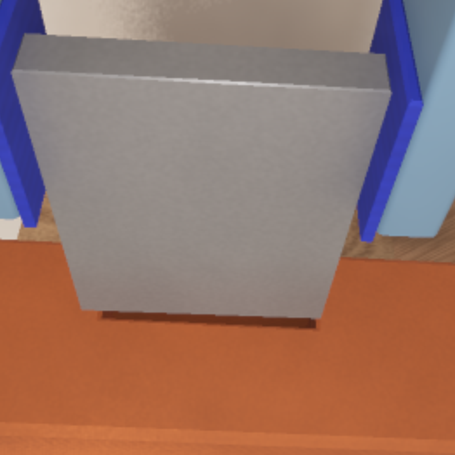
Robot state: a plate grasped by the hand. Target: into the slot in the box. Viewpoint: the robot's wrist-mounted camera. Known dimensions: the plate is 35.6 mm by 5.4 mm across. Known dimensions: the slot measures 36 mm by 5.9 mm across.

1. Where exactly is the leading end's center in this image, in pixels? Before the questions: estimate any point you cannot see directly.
(203, 298)
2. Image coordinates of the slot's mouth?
(210, 305)
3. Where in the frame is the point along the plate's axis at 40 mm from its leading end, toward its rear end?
(205, 121)
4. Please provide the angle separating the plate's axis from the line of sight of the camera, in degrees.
27°
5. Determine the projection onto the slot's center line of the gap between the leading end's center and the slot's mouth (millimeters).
12 mm
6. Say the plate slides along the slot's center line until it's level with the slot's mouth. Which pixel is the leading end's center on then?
(202, 332)
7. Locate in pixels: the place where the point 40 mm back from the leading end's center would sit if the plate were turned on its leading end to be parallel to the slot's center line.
(205, 121)
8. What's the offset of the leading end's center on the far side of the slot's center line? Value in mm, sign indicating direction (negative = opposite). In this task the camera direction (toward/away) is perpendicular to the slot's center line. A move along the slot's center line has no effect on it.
-5
